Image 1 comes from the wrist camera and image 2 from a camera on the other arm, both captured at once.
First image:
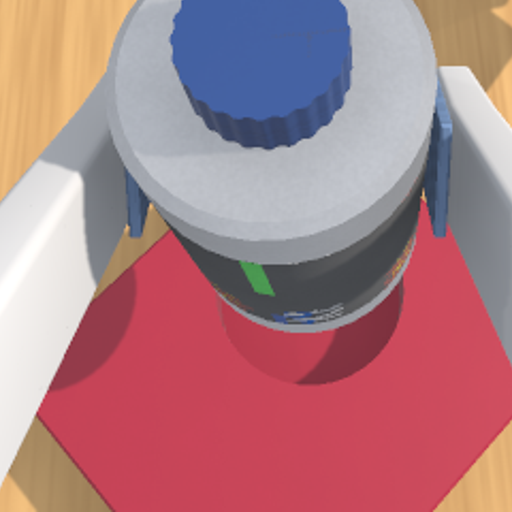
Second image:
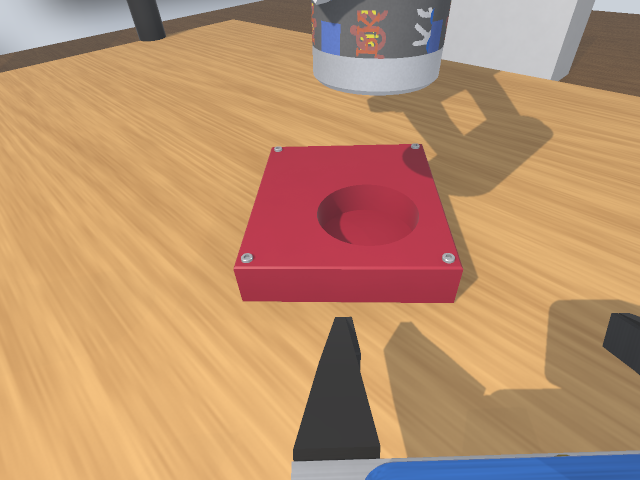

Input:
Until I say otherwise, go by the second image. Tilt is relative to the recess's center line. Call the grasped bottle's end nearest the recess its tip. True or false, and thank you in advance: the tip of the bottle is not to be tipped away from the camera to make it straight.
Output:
False

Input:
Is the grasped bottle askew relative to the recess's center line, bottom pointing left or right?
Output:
left

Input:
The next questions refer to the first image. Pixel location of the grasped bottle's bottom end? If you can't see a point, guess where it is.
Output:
[304, 218]

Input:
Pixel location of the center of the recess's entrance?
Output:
[309, 285]

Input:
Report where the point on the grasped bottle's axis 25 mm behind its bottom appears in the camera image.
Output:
[296, 185]

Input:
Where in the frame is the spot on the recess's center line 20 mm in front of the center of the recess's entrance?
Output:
[308, 269]

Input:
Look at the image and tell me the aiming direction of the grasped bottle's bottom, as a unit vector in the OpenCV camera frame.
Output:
[0.07, 0.45, 0.89]

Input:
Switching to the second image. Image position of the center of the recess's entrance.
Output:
[367, 212]

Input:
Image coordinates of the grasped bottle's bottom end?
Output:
[374, 76]

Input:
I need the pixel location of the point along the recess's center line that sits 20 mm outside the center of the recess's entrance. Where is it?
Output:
[368, 179]

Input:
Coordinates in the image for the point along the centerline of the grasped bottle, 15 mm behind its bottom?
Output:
[377, 34]

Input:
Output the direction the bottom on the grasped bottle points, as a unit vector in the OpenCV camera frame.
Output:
[0.02, 0.77, 0.63]

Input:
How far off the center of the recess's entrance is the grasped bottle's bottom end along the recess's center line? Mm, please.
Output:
68.5 mm

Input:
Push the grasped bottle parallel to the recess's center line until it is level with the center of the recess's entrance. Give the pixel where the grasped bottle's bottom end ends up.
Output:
[368, 212]

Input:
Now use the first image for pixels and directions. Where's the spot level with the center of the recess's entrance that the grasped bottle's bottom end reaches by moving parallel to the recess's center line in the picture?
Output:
[309, 281]

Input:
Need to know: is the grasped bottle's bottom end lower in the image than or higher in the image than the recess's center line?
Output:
higher
